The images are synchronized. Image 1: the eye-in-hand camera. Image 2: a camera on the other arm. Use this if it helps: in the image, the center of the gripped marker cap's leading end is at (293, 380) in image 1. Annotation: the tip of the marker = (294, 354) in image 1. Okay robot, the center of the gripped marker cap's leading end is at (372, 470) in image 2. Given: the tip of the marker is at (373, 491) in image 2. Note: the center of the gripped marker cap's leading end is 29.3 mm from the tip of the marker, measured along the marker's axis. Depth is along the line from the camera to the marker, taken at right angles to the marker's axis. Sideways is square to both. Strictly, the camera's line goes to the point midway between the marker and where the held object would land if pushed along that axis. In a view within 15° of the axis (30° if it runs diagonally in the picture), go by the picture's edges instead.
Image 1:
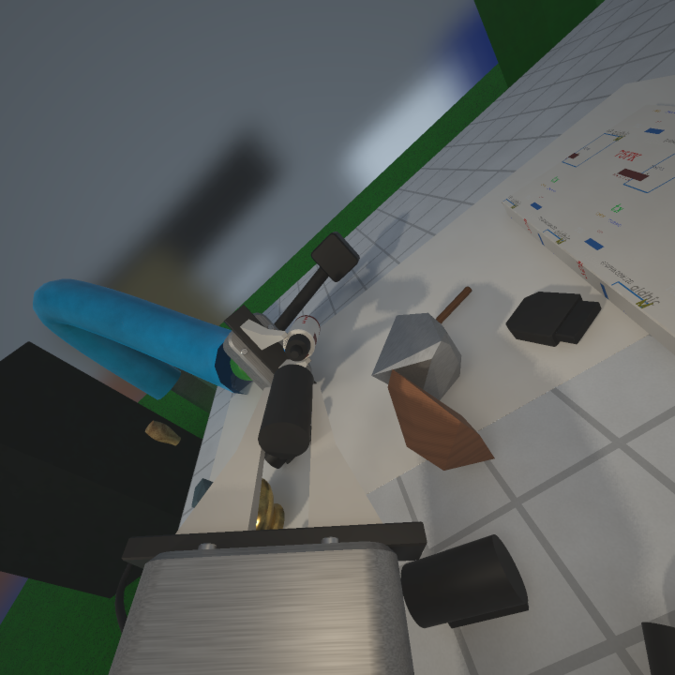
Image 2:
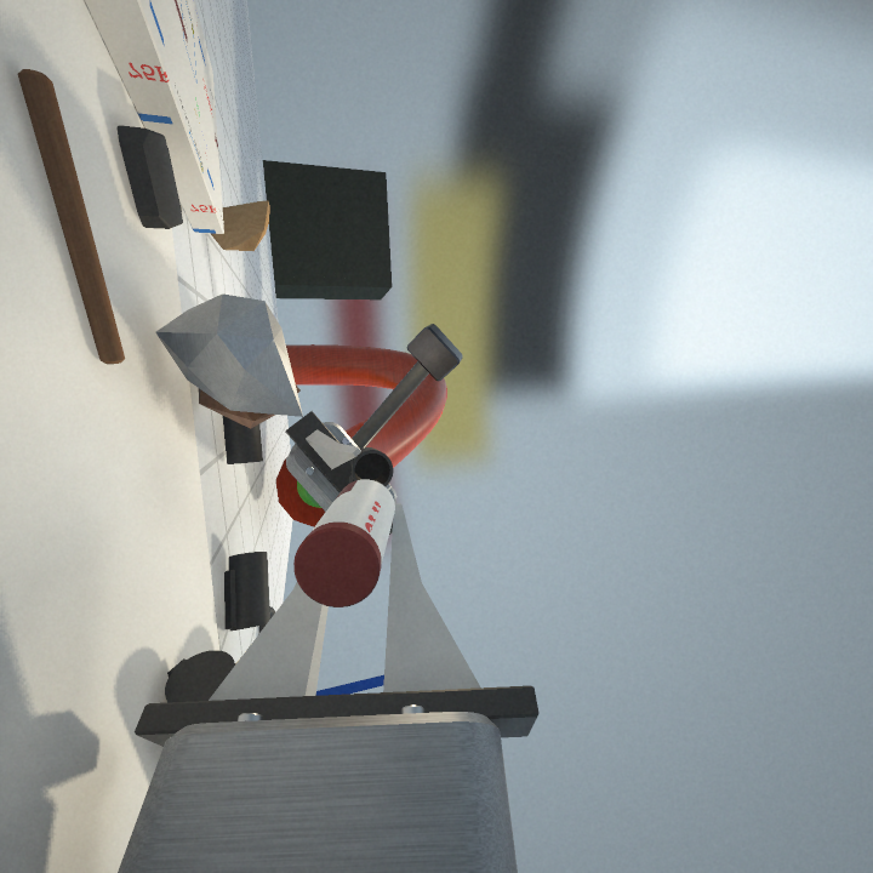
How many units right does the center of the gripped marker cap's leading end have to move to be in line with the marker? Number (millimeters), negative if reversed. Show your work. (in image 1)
Leading end at (293, 380), marker at (294, 354)
Gap along the axis ≈ 29.3 mm
Pushed straight on, it lands at (301, 359)
Its miss has a component of 8.2 px right
Scale that way ≈ 1.81 px/mm
Offset = 8.2 / 1.81 = 4.5 mm
Answer: -4.5
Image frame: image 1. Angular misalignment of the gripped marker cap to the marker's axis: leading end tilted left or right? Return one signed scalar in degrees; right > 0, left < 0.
-7
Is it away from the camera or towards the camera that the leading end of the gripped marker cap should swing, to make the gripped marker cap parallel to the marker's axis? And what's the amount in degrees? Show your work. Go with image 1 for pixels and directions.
Leading end at (293, 380)
30 mm back along its center line: (285, 428)
If it were straight, that would be at (282, 412)
The difference has a component of 15.4 px away from the camera
At about 2.34 px/mm, that's 15.4 / 2.34 = 6.6 mm
Its rear end leans asin(6.6 / 30) = 13° that way, so its leading end points towards the camera
Answer: 13° away
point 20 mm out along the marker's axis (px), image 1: (288, 367)
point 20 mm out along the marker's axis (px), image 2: (380, 477)
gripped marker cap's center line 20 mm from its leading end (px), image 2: (370, 467)
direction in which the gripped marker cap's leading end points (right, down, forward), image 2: [0.20, 0.02, -0.98]
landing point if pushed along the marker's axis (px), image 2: (361, 489)
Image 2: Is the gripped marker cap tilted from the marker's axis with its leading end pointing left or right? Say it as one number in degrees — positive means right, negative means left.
6
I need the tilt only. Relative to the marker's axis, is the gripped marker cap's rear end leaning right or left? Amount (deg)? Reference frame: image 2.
6° left
